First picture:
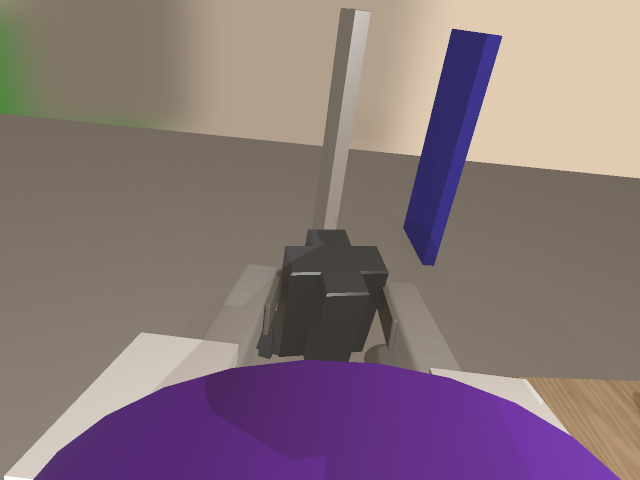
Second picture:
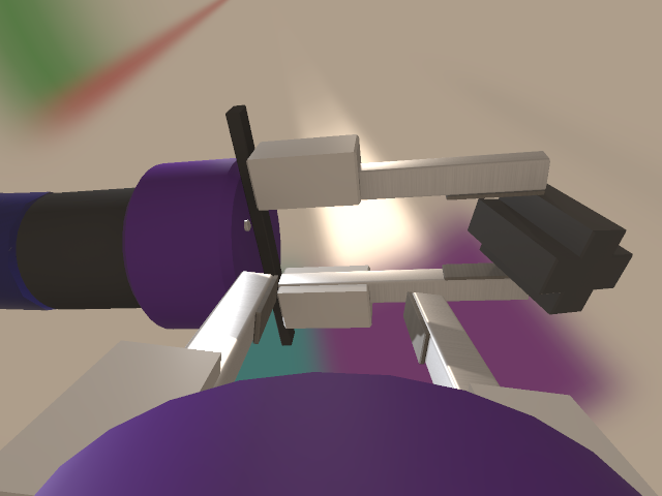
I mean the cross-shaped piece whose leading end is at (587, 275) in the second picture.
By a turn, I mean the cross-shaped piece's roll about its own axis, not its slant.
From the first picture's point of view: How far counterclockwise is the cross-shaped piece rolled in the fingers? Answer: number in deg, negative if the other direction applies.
15
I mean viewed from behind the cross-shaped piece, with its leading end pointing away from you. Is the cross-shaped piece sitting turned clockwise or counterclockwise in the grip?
Counterclockwise
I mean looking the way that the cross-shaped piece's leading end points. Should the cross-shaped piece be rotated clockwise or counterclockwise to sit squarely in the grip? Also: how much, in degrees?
15 deg clockwise
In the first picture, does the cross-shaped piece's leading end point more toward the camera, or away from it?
Away
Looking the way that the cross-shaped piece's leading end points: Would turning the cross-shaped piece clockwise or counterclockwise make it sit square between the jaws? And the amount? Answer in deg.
15 deg clockwise
